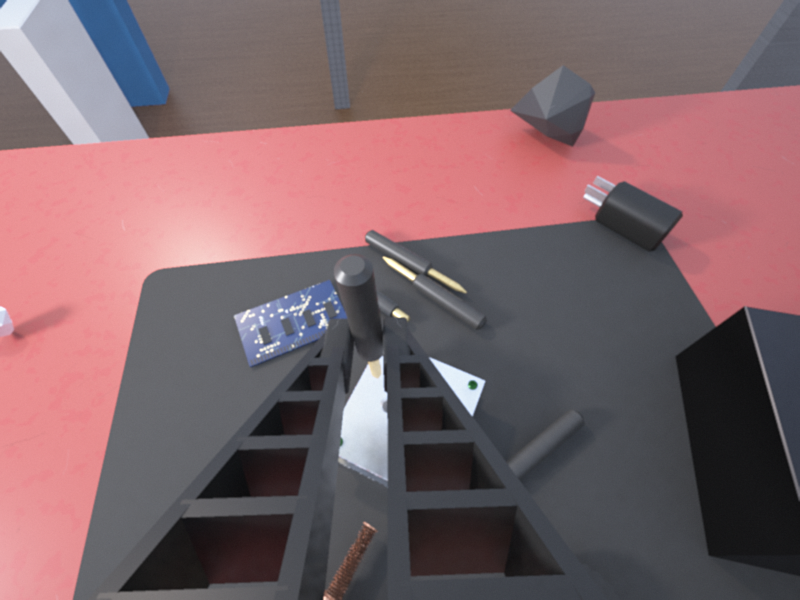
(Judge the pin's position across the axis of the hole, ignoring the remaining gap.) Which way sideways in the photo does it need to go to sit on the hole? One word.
right

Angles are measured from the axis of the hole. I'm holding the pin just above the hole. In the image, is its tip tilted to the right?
Yes

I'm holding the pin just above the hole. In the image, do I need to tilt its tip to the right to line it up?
No

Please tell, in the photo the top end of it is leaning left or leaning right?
left
